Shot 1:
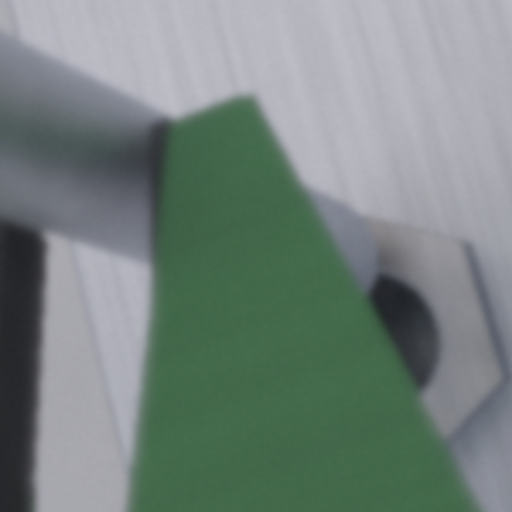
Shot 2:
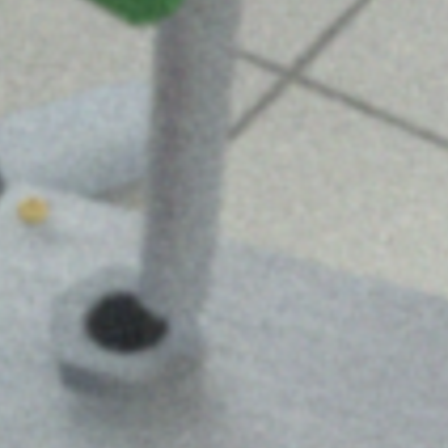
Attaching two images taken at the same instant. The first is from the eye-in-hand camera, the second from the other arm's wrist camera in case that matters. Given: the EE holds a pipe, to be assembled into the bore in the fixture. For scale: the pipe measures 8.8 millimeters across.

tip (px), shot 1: (319, 258)
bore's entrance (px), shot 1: (369, 341)
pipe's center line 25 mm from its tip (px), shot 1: (218, 216)
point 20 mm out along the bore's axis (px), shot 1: (304, 341)
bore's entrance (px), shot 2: (126, 321)
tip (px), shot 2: (174, 291)
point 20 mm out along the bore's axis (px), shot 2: (120, 201)
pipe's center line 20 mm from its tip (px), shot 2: (185, 170)
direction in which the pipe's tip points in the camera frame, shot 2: [-0.13, 0.59, 0.79]
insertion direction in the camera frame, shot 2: [-0.05, 0.61, 0.79]
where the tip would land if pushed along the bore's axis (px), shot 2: (175, 332)
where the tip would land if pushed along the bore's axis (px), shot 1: (341, 261)
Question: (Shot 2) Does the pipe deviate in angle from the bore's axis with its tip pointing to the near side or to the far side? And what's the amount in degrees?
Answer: far side, 1.6 degrees
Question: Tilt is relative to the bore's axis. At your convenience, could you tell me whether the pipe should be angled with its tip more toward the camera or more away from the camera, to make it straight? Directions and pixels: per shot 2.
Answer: Toward
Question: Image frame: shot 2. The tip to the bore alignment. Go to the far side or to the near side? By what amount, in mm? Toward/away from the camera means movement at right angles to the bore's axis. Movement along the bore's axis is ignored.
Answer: far side, 2.1 mm
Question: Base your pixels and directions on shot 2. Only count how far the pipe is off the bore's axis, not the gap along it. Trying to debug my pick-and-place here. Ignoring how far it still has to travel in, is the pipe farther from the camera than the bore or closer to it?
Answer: Closer
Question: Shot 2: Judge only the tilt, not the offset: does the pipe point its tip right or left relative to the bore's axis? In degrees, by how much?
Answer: left, 4.3 degrees
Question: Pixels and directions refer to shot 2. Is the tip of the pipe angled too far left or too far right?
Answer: Too far left
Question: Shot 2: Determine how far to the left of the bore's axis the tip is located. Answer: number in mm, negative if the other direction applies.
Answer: -5.8
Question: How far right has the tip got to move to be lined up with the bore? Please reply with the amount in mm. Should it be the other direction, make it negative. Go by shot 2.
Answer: -5.8
